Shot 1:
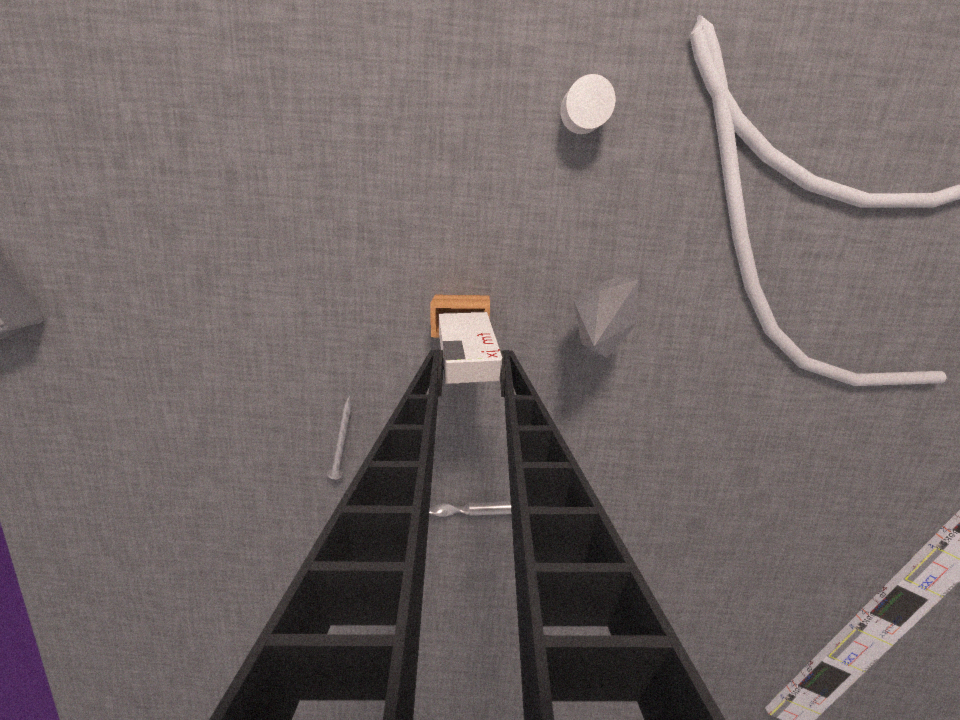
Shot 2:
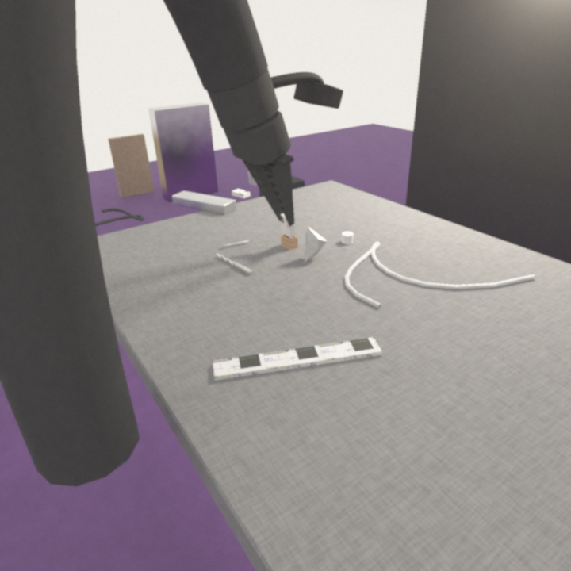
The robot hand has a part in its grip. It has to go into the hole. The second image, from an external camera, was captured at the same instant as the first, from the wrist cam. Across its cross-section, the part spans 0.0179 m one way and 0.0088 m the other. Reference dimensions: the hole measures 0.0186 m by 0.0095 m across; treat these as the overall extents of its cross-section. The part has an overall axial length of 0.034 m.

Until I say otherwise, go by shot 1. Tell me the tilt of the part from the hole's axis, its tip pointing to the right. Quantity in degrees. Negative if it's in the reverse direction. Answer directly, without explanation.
-8

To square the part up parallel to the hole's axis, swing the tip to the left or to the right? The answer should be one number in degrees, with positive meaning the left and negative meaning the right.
-8

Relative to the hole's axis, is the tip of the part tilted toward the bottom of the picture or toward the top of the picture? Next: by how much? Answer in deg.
Up, 14 deg

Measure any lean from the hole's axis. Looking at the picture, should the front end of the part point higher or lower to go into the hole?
lower
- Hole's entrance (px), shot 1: (460, 320)
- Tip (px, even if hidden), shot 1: (462, 322)
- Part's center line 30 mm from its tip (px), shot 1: (472, 365)
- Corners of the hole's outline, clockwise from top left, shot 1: (435, 308), (484, 308), (484, 333), (435, 332)
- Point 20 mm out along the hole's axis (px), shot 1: (457, 334)
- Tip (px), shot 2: (289, 234)
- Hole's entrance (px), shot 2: (289, 235)
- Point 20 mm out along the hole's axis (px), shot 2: (288, 222)
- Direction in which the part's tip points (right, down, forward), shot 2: [0.13, 0.71, 0.70]
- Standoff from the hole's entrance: 0.002 m
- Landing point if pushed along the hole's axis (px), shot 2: (289, 236)
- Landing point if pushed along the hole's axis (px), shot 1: (463, 321)
